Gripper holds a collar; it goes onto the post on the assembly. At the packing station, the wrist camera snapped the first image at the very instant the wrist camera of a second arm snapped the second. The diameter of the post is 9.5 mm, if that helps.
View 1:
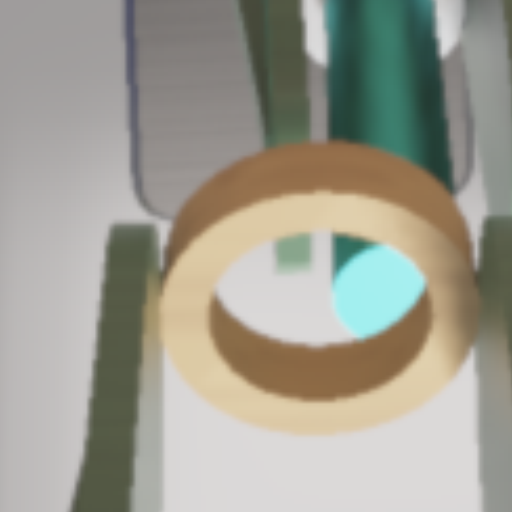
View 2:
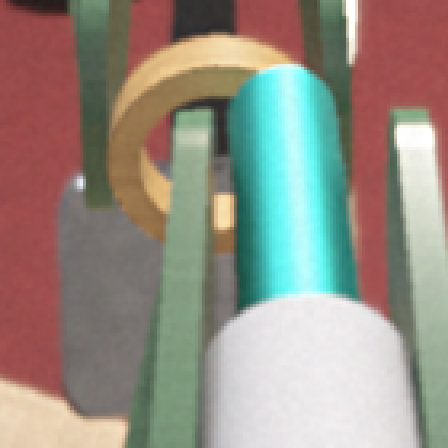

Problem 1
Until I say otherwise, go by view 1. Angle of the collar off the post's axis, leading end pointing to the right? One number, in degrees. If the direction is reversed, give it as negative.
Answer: 0

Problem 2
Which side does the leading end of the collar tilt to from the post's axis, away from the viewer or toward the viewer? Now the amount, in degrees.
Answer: 0 degrees

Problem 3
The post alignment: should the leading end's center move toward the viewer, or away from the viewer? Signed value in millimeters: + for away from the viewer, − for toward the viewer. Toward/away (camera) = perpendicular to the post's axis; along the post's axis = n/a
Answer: 9.5

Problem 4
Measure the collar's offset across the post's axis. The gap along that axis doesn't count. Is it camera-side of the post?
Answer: Yes.

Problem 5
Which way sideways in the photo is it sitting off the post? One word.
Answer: left

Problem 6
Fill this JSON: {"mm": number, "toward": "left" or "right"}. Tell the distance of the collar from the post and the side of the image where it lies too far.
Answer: {"mm": 5.4, "toward": "left"}

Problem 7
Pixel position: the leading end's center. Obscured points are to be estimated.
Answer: (319, 261)

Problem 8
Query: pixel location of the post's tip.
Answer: (399, 295)

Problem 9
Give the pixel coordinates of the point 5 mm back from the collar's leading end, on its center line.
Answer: (320, 316)

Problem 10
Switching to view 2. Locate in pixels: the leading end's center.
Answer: (218, 163)

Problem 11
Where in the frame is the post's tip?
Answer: (282, 114)

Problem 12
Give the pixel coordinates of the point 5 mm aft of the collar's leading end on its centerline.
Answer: (217, 132)

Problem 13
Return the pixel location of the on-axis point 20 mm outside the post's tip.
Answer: (272, 1)

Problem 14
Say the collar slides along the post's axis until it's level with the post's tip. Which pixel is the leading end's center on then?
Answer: (219, 205)

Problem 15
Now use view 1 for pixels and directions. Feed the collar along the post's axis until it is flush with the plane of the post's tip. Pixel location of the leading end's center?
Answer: (317, 195)

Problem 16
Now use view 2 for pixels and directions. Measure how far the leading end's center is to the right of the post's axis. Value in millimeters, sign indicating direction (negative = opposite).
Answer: -6.1

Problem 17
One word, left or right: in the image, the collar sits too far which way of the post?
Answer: left
